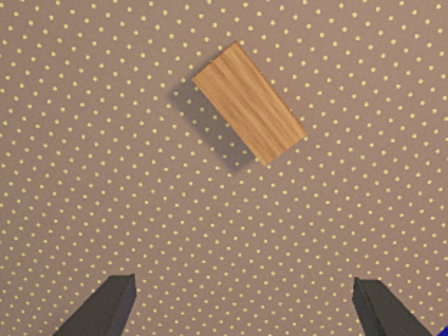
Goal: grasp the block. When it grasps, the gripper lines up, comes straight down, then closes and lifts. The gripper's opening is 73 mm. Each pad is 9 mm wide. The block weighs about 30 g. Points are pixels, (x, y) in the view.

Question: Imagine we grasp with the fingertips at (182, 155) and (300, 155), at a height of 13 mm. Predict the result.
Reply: A finger catches its edge, and pushes it aside.
